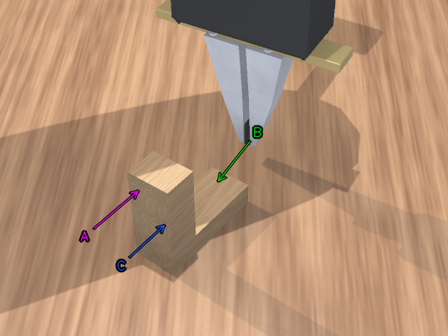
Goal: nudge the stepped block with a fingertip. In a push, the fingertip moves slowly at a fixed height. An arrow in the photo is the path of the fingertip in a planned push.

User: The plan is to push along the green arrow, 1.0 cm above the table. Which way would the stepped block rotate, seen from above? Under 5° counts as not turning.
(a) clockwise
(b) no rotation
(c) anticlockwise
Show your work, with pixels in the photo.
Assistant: The push goes from (249, 141) to (218, 180).
In the photo, it goes mostly down.
The center of mass is at (178, 211). Projected to the push's height, it's at (179, 226).
The push's line passes through the center of mass.
Pushing down, through the center of mass, slides it with almost no turn.
Answer: b
